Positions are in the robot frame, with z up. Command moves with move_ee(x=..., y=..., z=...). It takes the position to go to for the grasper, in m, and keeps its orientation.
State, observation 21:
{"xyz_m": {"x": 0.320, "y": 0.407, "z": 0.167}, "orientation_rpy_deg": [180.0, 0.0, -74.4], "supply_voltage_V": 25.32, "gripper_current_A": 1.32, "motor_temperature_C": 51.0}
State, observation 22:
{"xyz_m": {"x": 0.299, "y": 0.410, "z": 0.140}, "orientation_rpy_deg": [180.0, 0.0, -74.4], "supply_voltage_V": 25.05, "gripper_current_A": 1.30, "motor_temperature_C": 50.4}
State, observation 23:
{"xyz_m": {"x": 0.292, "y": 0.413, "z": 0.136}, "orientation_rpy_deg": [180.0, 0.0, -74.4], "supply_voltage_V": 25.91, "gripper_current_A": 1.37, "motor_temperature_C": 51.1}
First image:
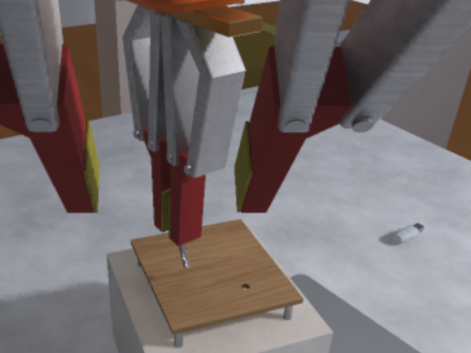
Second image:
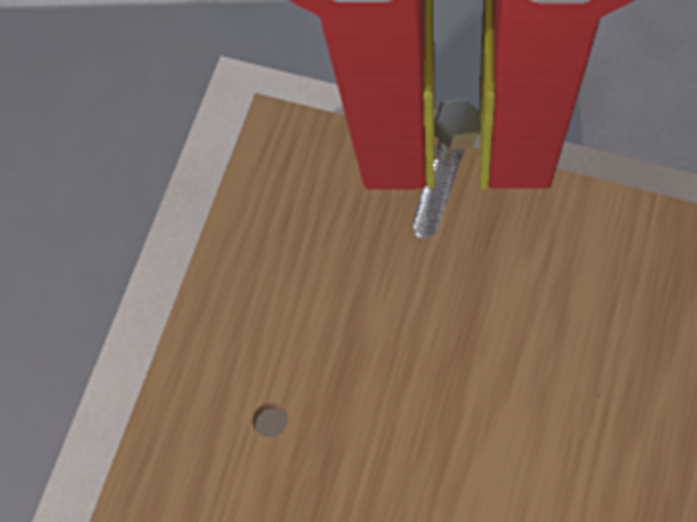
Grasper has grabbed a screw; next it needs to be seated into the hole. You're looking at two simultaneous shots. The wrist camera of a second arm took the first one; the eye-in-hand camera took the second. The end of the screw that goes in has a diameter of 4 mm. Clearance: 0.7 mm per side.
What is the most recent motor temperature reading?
51.1 C
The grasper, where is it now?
{"x": 0.292, "y": 0.413, "z": 0.136}
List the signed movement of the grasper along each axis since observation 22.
{"x": -0.007, "y": 0.003, "z": -0.004}
